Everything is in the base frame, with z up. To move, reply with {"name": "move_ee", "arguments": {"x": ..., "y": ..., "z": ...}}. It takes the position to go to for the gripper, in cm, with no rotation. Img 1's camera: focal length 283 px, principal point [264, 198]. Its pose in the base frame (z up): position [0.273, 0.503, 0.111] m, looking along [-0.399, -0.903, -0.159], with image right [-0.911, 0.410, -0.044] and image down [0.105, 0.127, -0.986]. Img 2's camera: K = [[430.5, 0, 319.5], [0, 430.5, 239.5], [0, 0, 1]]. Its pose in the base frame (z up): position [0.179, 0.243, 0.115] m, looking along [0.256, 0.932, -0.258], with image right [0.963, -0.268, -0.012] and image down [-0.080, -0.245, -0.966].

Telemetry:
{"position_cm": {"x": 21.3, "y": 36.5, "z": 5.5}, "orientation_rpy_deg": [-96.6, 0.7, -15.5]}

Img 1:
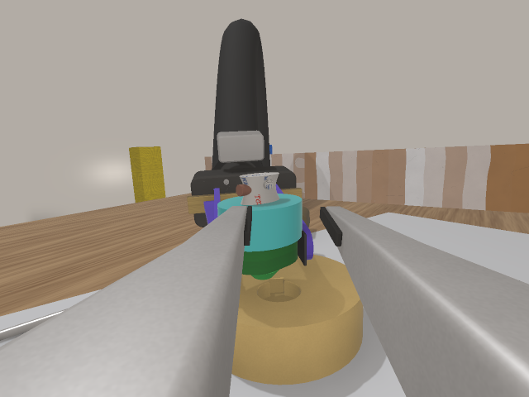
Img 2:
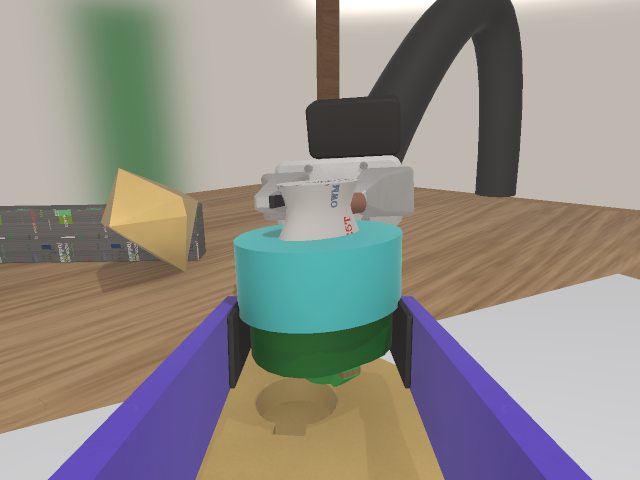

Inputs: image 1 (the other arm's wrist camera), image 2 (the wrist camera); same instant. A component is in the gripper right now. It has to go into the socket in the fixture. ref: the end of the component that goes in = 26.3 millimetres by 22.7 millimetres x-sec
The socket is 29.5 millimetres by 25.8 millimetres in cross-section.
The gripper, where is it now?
{"x": 21.3, "y": 36.5, "z": 5.5}
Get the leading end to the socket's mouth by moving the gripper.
{"name": "move_ee", "arguments": {"x": 20.5, "y": 36.9, "z": 4.5}}
